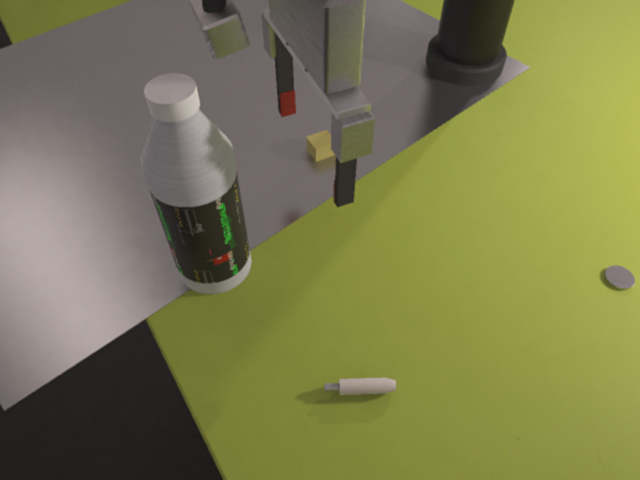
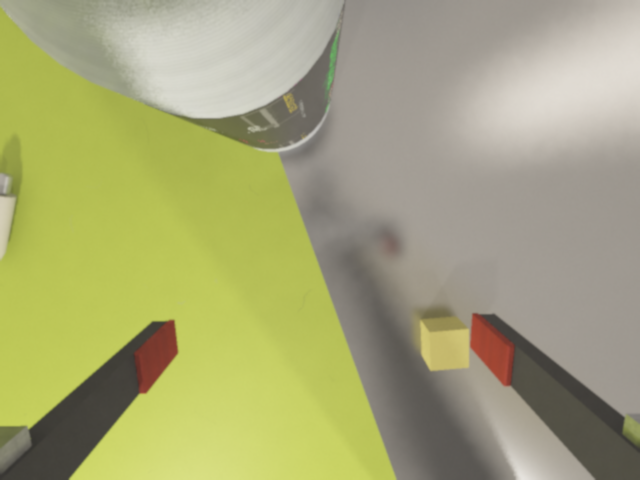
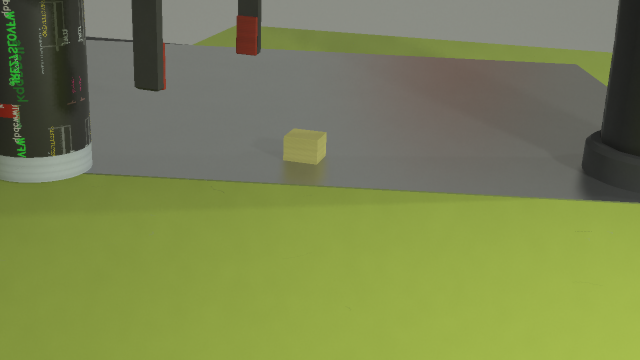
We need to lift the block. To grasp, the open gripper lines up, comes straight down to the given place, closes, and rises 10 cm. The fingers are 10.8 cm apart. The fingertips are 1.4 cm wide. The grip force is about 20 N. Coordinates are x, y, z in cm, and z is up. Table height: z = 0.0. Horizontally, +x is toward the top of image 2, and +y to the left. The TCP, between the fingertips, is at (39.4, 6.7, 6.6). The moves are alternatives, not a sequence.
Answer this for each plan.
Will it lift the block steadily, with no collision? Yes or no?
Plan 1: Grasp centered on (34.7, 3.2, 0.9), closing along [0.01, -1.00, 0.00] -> No
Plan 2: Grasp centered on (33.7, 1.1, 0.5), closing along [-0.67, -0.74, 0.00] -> No
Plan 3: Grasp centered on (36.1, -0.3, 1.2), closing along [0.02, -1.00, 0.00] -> Yes
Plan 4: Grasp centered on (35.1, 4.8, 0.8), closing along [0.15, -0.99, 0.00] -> No
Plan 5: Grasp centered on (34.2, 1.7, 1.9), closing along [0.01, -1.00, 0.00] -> No
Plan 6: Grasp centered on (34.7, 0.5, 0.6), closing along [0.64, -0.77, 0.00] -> Yes
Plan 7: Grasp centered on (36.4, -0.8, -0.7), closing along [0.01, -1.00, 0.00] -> No
